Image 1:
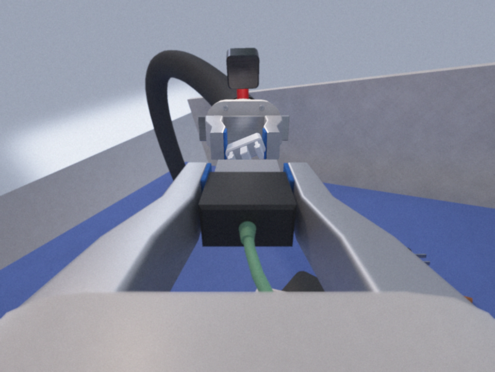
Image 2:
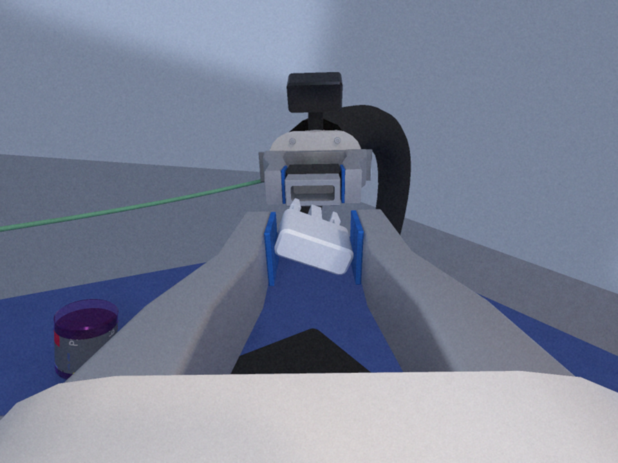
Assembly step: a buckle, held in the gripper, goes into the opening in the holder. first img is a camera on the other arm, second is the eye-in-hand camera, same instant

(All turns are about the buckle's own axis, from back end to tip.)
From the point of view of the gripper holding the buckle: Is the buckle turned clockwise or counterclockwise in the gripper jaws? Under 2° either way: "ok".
Clockwise
